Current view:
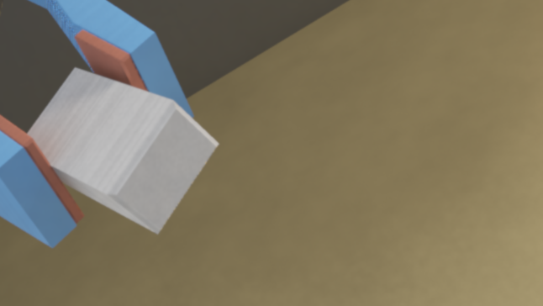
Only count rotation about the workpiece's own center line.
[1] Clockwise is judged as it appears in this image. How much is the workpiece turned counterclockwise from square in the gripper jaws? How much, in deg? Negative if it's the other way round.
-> 14
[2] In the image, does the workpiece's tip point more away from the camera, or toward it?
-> toward
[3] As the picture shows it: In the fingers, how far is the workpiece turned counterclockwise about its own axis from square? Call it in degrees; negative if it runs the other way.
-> 14
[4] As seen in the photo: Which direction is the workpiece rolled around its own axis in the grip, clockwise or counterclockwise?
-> counterclockwise
